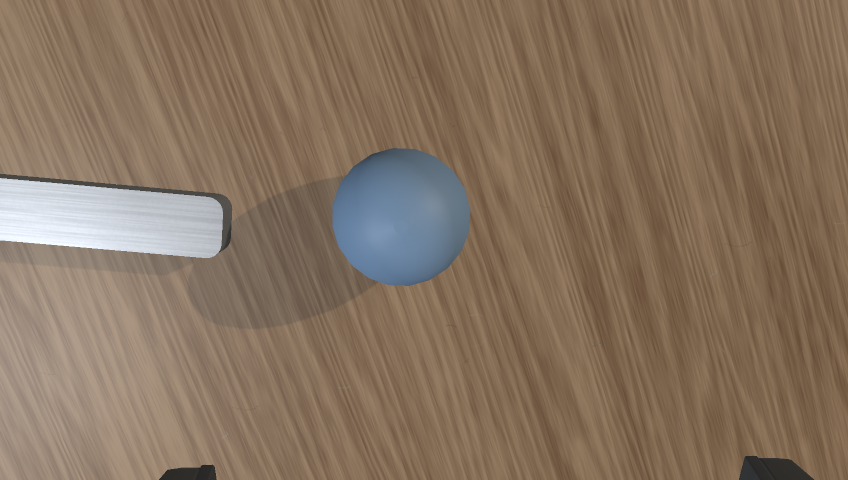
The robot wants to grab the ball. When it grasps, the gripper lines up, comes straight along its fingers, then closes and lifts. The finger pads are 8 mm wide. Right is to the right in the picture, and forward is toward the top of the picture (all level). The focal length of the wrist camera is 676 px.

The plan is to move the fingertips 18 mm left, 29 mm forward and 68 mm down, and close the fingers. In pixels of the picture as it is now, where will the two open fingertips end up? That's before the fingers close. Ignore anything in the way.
[213, 213] and [527, 211]

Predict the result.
The fingers miss it, and close on air.
